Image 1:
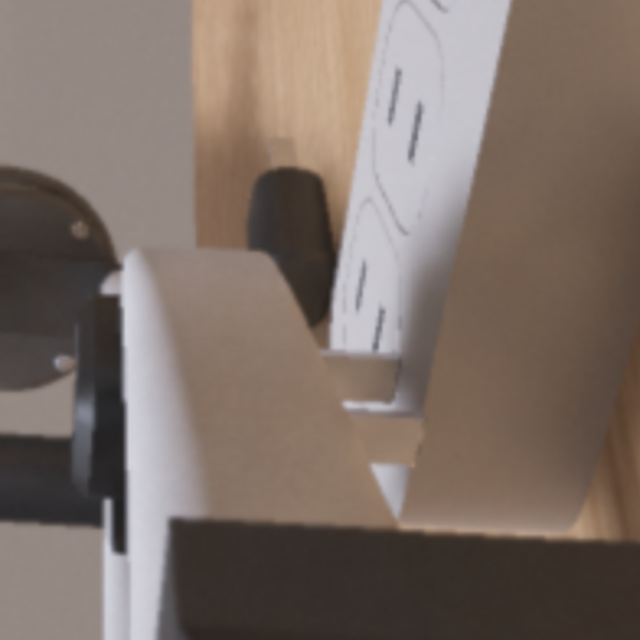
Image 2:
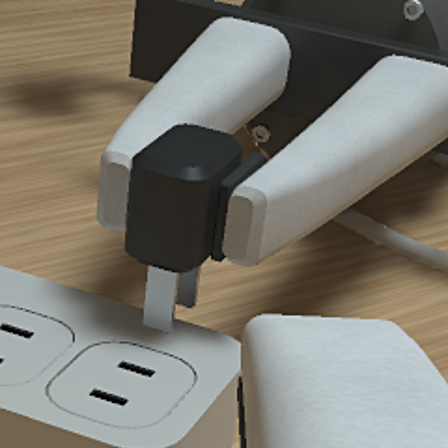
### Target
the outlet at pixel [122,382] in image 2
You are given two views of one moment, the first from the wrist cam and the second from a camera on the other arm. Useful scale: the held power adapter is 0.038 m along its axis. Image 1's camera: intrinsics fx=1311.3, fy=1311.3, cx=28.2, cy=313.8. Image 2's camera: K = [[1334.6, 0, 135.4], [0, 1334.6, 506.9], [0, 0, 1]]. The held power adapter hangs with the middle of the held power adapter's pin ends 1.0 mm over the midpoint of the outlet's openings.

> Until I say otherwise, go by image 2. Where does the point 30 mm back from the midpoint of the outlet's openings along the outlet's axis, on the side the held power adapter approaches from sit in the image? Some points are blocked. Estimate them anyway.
x=136, y=244
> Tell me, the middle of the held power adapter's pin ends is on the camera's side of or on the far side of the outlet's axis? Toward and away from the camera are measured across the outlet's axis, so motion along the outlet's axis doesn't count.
Far side
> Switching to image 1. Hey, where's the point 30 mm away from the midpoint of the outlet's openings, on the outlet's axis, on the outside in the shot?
x=146, y=297
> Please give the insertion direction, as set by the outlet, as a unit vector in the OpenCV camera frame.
[1.00, 0.05, -0.02]
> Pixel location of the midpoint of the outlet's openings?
x=369, y=308
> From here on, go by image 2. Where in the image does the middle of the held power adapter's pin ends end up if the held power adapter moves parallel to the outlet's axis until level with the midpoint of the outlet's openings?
x=169, y=321
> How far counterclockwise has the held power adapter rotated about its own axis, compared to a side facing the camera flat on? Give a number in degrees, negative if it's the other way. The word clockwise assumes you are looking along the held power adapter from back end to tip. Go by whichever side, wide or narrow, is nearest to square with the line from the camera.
-21
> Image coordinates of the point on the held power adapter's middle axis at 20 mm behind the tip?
x=179, y=230
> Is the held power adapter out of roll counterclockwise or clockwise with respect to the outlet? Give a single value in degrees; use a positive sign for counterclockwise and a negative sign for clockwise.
0
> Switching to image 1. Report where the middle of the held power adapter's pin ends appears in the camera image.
x=408, y=408
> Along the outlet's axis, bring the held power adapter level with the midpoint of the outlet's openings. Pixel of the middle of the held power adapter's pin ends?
x=417, y=408
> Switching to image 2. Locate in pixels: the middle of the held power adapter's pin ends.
x=169, y=316
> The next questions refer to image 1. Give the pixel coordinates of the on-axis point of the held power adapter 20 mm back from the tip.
x=234, y=398
